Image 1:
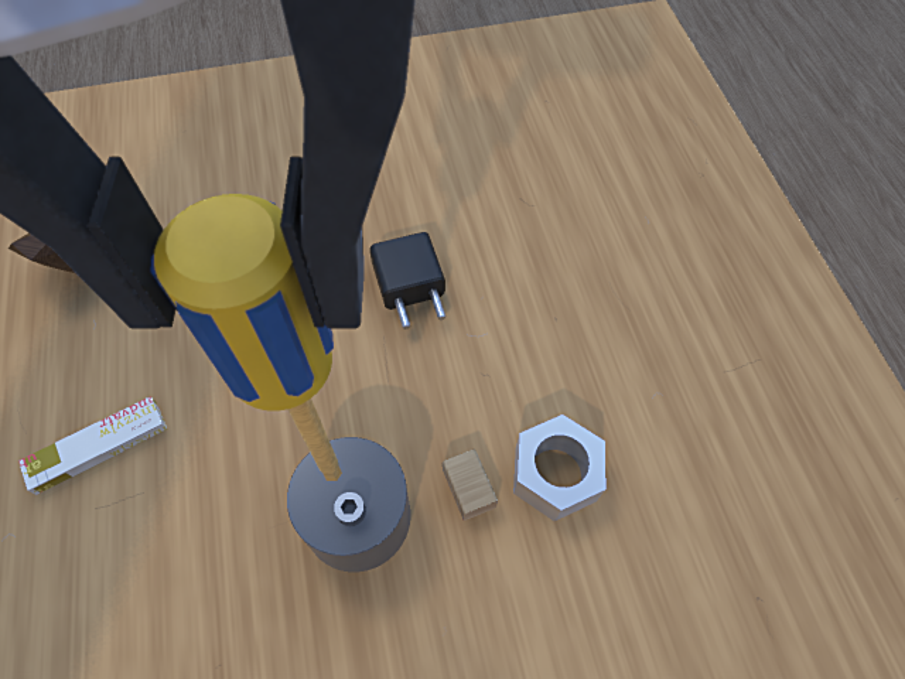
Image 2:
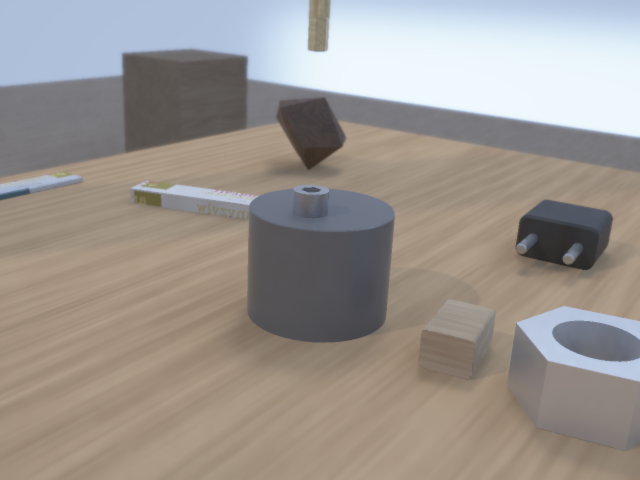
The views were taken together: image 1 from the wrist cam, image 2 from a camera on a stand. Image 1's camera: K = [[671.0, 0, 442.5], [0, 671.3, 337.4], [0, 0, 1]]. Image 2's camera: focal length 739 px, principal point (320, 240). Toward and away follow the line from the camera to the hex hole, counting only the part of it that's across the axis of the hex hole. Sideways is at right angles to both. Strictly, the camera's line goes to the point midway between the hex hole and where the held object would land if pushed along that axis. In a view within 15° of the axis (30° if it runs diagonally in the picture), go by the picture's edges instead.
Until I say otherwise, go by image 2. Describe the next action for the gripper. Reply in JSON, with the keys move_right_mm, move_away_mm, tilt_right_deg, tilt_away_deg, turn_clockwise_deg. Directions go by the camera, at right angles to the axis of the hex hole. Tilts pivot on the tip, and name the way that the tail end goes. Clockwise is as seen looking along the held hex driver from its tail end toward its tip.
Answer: {"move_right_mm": 0.1, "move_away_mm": -0.1, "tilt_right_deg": 0, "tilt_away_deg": 0, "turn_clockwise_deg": 0}
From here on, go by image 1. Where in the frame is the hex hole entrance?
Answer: (348, 506)
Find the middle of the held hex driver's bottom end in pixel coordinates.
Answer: (332, 473)
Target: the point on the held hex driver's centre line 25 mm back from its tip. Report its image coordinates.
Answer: (321, 449)
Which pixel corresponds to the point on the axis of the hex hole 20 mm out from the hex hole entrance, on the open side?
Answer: (342, 492)
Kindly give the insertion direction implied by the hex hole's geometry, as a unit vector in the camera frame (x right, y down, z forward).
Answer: [0.00, 0.48, 0.88]
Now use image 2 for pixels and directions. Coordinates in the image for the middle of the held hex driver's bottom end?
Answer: (317, 51)
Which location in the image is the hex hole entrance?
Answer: (311, 189)
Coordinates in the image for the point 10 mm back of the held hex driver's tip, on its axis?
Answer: (319, 16)
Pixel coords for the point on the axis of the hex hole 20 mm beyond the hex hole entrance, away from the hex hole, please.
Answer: (314, 128)
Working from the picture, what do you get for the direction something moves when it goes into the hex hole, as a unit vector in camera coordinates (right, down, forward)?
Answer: [-0.05, 0.94, 0.33]
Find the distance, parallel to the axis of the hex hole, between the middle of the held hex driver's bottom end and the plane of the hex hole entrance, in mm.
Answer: 43.6 mm
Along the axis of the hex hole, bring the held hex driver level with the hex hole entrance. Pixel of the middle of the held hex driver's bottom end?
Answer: (311, 189)
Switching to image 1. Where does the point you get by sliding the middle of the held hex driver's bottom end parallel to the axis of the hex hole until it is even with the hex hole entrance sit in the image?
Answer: (348, 506)
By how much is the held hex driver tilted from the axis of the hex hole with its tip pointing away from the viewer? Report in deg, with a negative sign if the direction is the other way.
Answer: +0.4
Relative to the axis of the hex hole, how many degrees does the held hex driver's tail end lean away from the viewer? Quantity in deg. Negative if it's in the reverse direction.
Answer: -0.4
